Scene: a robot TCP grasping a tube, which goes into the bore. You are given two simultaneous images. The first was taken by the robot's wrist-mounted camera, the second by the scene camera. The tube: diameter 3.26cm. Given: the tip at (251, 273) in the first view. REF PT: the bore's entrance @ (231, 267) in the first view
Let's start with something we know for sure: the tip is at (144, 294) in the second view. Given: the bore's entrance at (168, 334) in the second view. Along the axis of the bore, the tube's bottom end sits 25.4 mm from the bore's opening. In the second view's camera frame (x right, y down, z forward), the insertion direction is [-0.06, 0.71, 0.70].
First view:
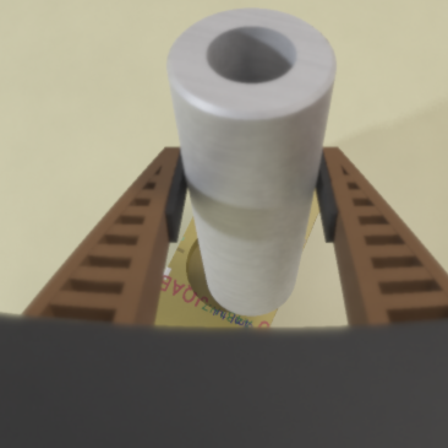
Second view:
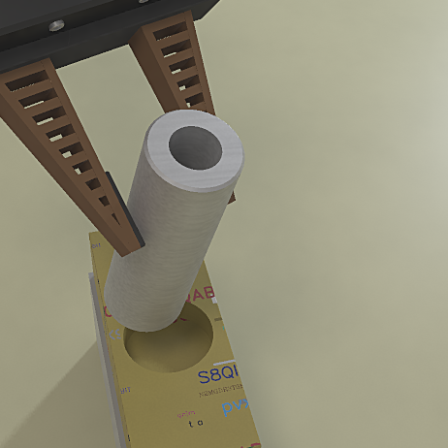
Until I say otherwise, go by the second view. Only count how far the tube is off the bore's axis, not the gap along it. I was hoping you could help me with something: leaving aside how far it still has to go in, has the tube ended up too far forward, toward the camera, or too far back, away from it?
back
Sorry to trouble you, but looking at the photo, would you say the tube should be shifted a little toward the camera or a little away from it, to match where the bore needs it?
toward
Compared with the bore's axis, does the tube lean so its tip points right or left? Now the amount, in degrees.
left, 10.9 deg
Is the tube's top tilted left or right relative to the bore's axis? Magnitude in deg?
right, 10.9 deg
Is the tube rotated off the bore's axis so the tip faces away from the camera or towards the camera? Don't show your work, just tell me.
away
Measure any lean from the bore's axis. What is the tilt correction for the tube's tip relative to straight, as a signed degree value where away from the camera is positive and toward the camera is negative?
-11.0°
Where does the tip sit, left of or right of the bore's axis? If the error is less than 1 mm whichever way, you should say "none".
left
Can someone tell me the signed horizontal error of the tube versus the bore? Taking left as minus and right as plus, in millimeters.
-9.2 mm
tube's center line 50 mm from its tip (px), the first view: (251, 198)
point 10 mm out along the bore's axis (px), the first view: (232, 262)
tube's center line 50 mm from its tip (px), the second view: (166, 230)
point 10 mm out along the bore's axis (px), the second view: (168, 320)
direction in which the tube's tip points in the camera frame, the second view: [-0.27, 0.57, 0.78]
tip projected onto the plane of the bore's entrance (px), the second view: (146, 332)
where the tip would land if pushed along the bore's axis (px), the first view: (247, 282)
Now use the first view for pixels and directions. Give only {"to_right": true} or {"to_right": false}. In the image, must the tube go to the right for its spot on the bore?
{"to_right": false}
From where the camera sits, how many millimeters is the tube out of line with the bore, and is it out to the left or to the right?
6.6 mm, to the right
